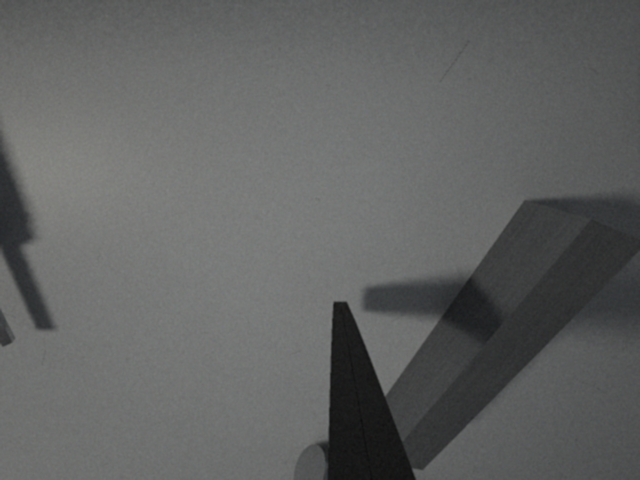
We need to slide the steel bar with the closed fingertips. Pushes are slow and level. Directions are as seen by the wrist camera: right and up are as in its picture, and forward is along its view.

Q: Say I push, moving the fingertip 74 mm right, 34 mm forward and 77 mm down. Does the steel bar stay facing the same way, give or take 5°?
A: No

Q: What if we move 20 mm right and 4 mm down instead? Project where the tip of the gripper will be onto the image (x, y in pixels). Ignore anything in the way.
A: (380, 322)

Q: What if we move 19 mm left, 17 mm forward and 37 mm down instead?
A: (302, 370)

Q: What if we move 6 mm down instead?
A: (339, 325)
